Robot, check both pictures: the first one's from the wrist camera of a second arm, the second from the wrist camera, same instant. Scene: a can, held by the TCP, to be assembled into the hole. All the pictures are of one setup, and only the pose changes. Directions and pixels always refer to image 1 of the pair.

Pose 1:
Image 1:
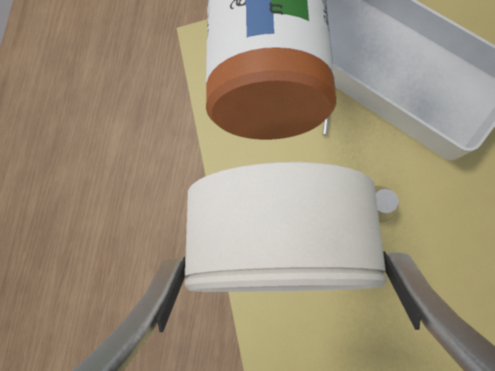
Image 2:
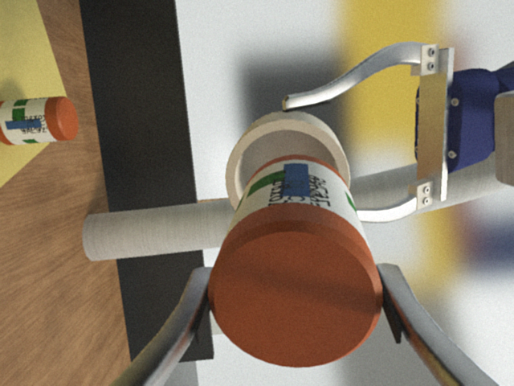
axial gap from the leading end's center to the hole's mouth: 27 mm

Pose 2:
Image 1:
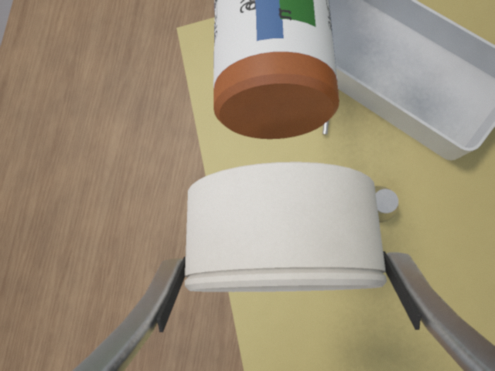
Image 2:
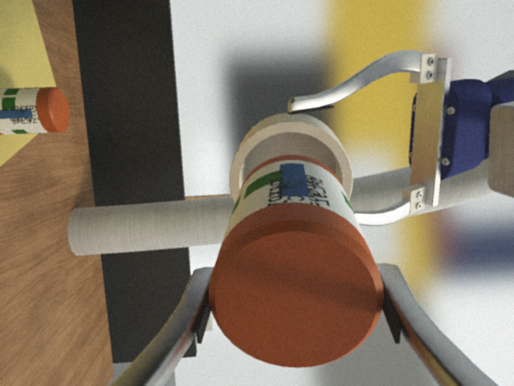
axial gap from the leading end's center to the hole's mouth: 29 mm

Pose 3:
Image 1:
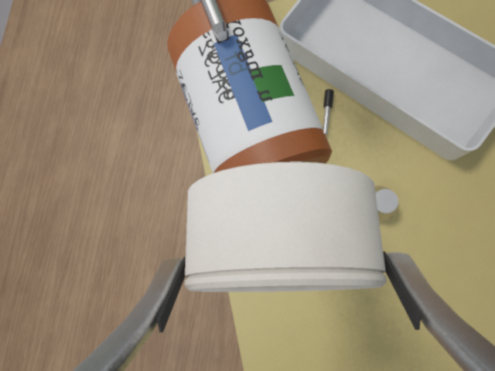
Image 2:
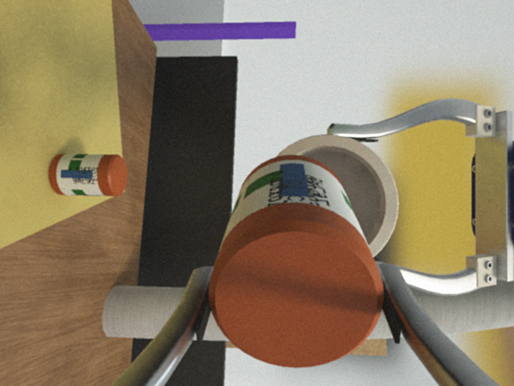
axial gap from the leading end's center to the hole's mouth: 9 mm

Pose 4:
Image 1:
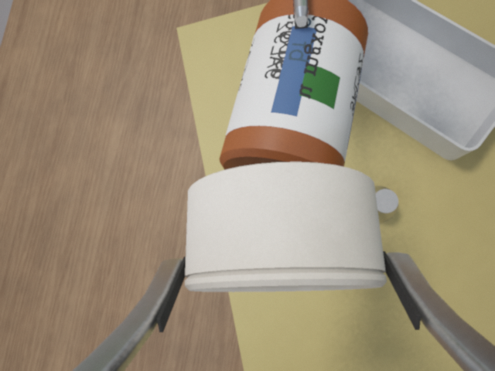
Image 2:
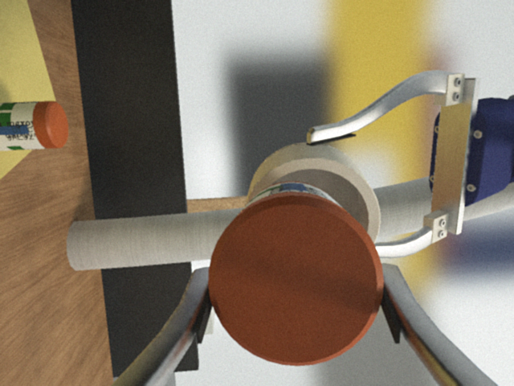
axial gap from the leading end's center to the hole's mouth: 8 mm

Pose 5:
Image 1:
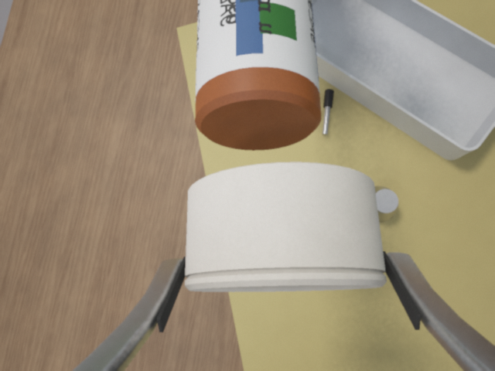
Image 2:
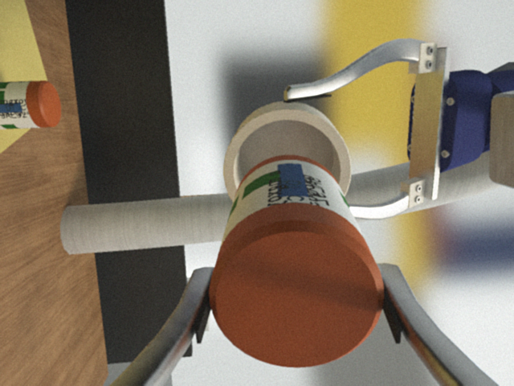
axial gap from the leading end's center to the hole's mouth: 24 mm
